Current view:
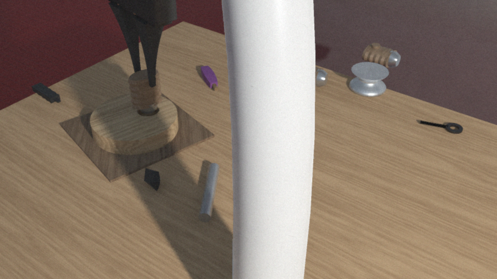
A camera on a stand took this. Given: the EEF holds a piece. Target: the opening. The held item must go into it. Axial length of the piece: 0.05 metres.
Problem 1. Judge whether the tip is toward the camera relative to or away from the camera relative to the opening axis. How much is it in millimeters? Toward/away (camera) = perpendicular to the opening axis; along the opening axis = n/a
Can't tell exactly from this view: somewhere between 2.0 mm toward and 8.0 mm away. I'd look again from closer, or from another side.
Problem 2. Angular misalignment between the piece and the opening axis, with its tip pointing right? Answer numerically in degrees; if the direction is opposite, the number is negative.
0
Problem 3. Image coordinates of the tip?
[148, 110]
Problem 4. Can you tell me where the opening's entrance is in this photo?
[148, 110]
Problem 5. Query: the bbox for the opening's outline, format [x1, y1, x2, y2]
[137, 104, 158, 115]
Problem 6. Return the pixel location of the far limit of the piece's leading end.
[147, 106]
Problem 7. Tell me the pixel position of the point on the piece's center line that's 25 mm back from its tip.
[146, 92]
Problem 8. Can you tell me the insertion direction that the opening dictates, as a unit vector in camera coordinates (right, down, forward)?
[0.00, 0.81, 0.59]
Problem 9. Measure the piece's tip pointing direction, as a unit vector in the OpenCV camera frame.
[0.00, 0.81, 0.59]
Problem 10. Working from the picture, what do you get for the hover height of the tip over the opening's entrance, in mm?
0.1 mm
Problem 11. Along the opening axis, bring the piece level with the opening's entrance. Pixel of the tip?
[148, 110]
